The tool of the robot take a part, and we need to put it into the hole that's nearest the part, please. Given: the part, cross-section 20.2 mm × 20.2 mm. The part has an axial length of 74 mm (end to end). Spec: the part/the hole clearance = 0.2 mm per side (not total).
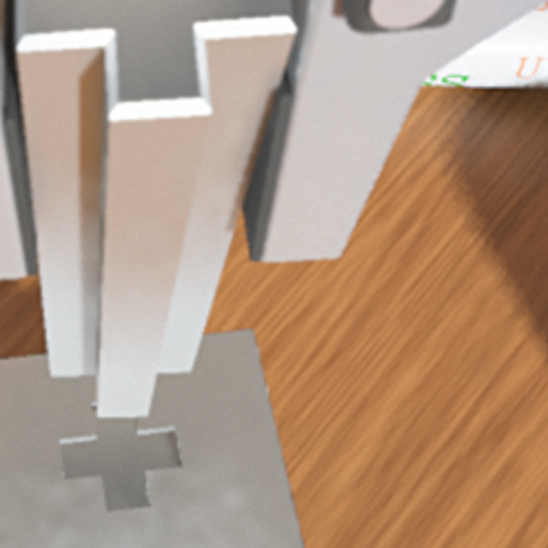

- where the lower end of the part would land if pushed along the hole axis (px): [117, 433]
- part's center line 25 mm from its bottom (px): [125, 279]
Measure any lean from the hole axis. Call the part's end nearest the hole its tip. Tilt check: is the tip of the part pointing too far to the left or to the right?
left
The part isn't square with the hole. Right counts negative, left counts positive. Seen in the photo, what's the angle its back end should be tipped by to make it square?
2°
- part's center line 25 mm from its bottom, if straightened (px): [120, 262]
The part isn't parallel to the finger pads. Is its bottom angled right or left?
left
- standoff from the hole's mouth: 32.2 mm
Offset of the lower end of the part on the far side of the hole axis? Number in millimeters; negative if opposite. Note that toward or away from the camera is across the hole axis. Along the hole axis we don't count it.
3.7
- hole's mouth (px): [120, 453]
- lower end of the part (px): [118, 353]
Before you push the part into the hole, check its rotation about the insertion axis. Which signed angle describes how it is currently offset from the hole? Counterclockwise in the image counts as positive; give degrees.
-5°
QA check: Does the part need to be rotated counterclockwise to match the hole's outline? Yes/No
Yes
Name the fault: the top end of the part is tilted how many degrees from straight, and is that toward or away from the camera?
6 degrees toward the camera
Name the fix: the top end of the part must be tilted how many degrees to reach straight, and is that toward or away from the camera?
6 degrees away from the camera
